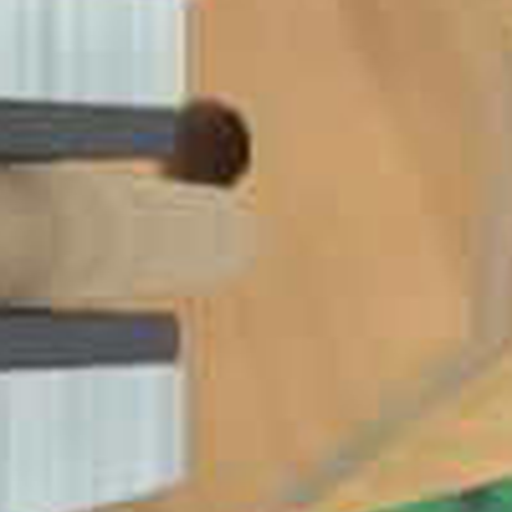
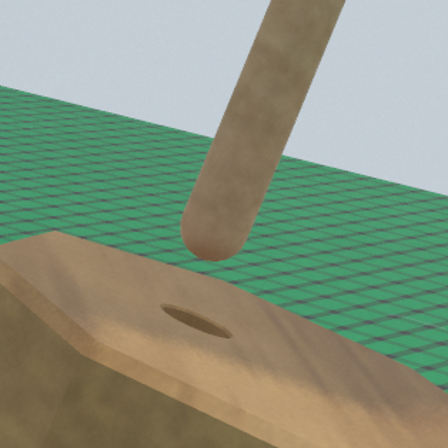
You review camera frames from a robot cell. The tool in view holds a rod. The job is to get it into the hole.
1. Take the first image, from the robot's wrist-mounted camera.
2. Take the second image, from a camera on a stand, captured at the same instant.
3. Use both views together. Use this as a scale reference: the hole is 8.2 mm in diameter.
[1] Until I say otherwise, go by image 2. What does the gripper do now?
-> Tilt the rod's rear end 3° nearer to the camera, pivoting on its leading end. Shift the rod 2.3 mm to the right and 7.8 mm nearer to the camera. Then push it straight in.
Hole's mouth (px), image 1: [201, 147]
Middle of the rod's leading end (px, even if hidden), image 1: [217, 235]
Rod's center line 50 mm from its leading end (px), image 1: [49, 235]
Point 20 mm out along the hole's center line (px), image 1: [140, 126]
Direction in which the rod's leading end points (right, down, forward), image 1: [0.27, 0.00, 0.96]
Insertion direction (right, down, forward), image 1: [0.29, 0.04, 0.96]
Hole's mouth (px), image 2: [196, 321]
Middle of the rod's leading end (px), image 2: [201, 258]
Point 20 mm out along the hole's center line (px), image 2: [268, 157]
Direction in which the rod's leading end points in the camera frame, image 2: [-0.38, 0.92, 0.04]
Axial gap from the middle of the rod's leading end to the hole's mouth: 5.4 mm
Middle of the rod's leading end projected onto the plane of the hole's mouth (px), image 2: [182, 301]
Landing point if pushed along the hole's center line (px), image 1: [232, 238]
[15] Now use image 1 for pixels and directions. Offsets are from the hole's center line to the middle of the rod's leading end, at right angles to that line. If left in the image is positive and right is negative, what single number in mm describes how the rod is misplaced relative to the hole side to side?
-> -2.6 mm
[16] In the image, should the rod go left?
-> Yes
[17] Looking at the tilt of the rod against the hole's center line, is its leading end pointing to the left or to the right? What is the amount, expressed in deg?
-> Left, 1°
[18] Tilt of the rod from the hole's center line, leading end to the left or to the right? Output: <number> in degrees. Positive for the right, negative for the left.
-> -1
